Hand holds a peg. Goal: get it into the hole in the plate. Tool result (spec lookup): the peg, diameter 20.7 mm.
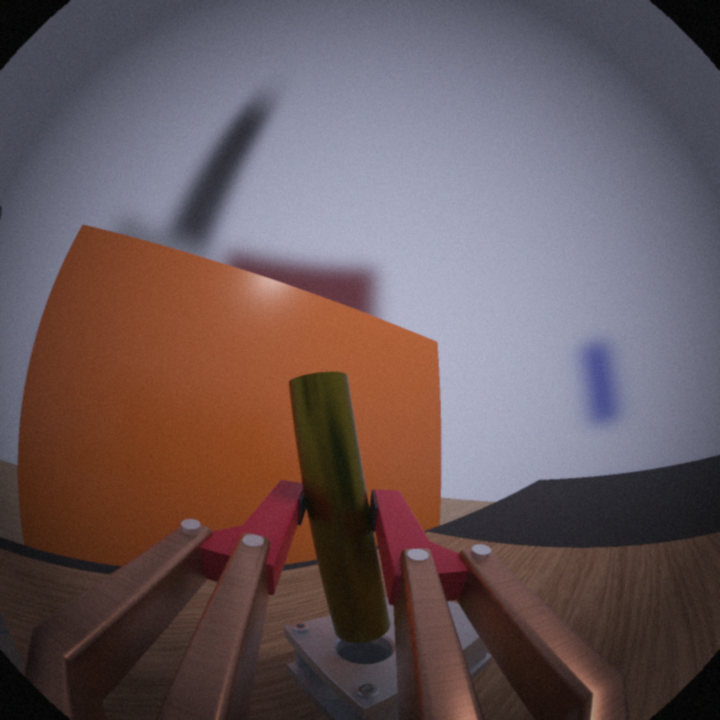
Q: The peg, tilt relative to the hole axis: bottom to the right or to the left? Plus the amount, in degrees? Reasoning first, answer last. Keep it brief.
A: Bottom at (362, 626)
50 mm back along its center line: (338, 510)
If it were straight, that would be at (365, 508)
The difference has a component of 27.1 px to the left
At about 3.0 px/mm, that's 27.1 / 3.0 = 9.0 mm
Its back end leans asin(9.0 / 50) = 10° that way, so its bottom points to the right
So: 10° right

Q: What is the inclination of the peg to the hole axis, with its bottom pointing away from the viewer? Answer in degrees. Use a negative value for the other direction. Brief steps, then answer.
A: If it were straight, the peg would be seen about 54° from end-on
It's seen about 53° from end-on
Its back end leans 54 - 53 = 1° toward the viewer, so its bottom points away from the viewer
So: 1

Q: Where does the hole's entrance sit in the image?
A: (364, 646)

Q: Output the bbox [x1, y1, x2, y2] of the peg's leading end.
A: [334, 612, 390, 643]

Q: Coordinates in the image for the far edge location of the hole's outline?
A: (365, 632)

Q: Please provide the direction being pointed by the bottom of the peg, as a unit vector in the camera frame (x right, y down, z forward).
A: [0.16, 0.95, -0.26]

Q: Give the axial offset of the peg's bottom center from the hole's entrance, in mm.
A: 12.7

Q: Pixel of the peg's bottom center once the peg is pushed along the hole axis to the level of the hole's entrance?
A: (361, 649)
